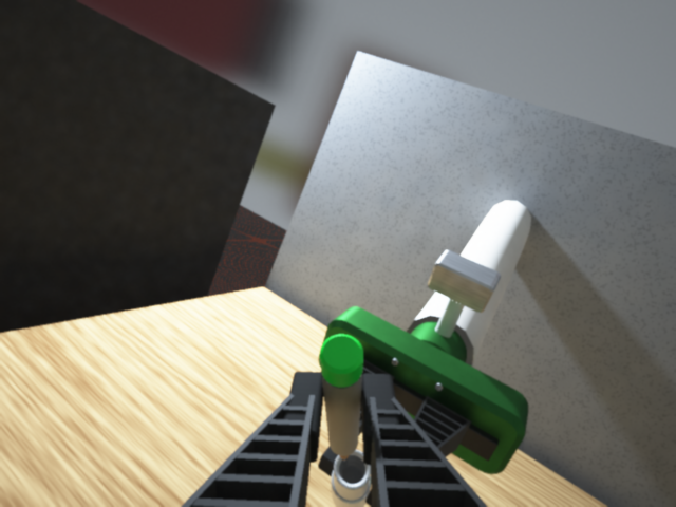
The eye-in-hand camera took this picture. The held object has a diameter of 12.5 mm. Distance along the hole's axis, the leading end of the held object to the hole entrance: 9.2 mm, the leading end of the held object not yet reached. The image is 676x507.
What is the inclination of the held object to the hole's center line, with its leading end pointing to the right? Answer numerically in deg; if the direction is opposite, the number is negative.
+1
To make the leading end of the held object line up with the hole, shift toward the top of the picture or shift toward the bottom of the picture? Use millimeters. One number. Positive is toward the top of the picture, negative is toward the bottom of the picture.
-1.5
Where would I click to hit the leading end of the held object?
[344, 459]
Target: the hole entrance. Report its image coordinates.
[352, 468]
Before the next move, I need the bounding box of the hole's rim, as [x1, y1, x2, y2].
[339, 454, 365, 483]
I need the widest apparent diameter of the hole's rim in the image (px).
29 px
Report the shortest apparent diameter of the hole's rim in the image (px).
27 px
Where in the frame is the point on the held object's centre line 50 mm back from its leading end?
[343, 420]
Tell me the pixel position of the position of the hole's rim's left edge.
[339, 468]
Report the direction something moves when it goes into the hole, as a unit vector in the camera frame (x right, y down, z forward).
[0.00, 0.67, 0.74]
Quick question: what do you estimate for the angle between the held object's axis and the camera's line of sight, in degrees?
15°
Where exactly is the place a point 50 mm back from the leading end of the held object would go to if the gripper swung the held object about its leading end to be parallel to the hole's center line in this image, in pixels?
[346, 419]
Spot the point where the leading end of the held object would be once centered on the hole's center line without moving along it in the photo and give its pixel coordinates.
[353, 463]
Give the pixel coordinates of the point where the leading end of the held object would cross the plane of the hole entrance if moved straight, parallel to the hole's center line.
[343, 465]
